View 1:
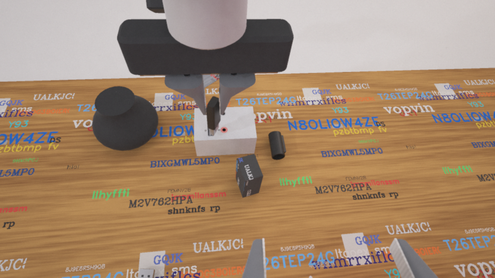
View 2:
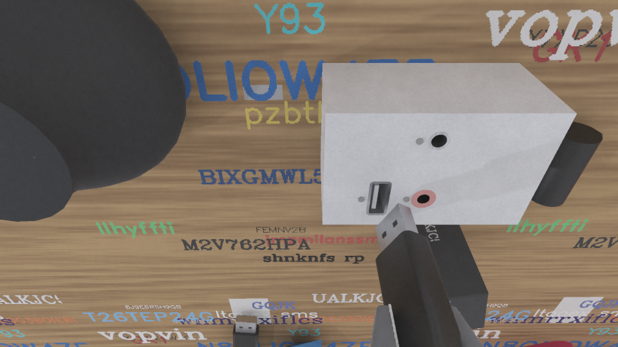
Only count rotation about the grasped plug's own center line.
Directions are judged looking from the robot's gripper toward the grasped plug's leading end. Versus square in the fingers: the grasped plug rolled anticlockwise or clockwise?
clockwise
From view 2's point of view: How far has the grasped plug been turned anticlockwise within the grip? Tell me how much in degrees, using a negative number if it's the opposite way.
-28
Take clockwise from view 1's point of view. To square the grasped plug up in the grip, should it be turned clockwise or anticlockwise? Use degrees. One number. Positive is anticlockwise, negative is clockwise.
28
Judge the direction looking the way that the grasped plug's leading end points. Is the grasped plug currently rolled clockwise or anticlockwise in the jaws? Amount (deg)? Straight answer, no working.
28° clockwise
